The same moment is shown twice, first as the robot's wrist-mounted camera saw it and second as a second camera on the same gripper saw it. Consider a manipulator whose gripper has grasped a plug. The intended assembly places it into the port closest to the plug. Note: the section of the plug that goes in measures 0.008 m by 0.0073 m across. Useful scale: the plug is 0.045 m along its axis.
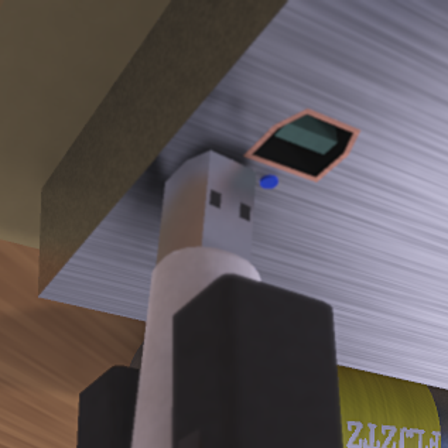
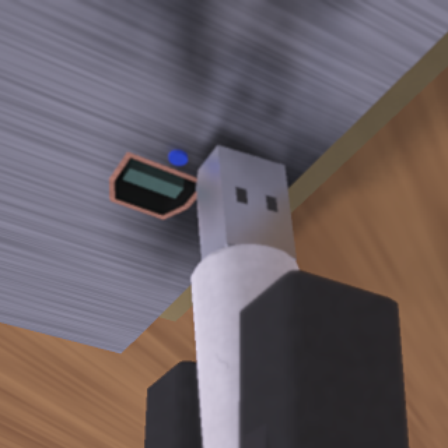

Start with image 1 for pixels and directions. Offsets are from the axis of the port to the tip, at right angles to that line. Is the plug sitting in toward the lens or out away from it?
out
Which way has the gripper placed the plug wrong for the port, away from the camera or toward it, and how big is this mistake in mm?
Away from the camera, 2.8 mm.
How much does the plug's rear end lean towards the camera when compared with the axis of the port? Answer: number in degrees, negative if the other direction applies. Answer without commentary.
2
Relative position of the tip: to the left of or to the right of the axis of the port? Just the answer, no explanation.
left
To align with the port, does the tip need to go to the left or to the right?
right
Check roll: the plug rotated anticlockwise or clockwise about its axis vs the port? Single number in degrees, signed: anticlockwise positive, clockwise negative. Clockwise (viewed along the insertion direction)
0
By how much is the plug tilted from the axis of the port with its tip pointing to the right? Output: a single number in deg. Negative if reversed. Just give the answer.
7
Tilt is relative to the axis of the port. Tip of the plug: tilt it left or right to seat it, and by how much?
Left by 7°
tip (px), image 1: (215, 177)
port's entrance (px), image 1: (306, 145)
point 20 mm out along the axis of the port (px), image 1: (324, 321)
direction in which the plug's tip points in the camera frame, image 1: [0.08, -0.92, 0.38]
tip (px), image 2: (234, 173)
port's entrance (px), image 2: (152, 189)
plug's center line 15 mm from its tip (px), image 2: (247, 297)
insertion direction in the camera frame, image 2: [0.02, -0.92, 0.39]
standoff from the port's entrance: 0.7 mm
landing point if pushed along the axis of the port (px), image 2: (234, 168)
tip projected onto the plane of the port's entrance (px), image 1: (214, 171)
